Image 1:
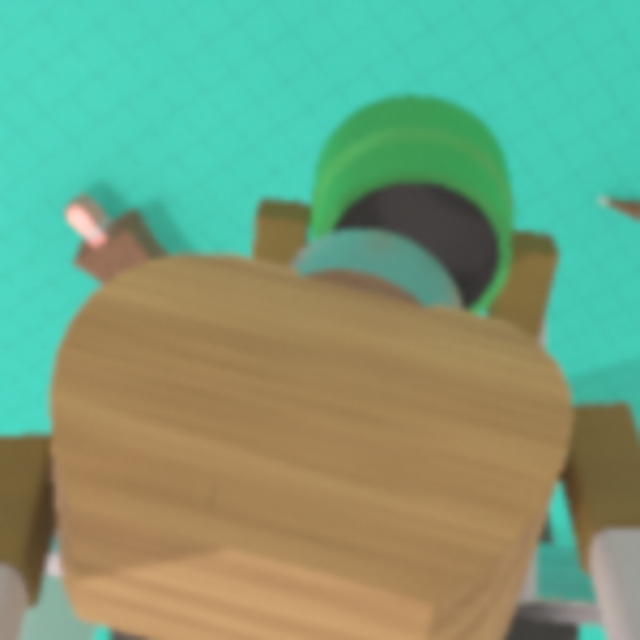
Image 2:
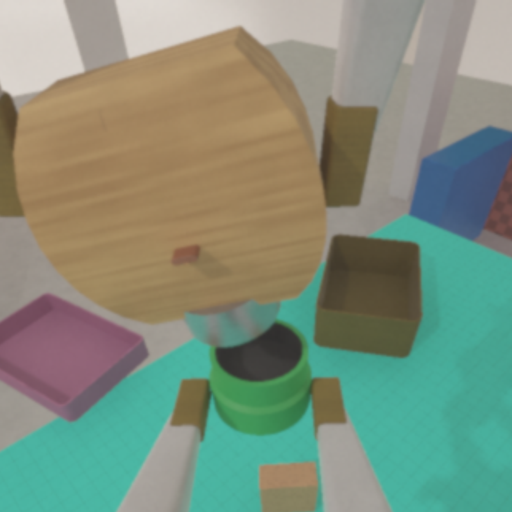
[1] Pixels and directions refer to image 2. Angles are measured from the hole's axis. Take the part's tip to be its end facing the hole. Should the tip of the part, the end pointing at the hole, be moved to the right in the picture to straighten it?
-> No
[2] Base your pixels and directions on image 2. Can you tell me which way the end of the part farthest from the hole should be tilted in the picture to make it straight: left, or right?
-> Right
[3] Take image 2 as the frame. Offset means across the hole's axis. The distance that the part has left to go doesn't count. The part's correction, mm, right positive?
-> 6.0 mm
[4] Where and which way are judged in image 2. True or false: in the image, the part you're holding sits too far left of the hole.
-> True
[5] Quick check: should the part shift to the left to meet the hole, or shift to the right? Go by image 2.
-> It should shift to the right.
